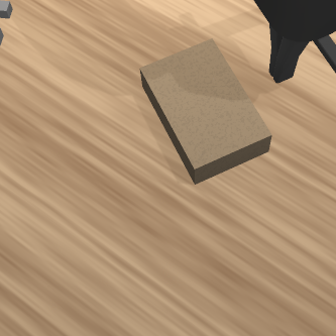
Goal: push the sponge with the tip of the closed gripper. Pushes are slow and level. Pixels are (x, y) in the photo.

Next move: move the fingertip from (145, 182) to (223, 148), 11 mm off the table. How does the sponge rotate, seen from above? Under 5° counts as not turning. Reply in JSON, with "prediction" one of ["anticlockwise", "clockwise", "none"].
{"prediction": "anticlockwise"}

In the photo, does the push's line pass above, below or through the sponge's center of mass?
Below it

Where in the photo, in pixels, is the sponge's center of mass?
(203, 109)
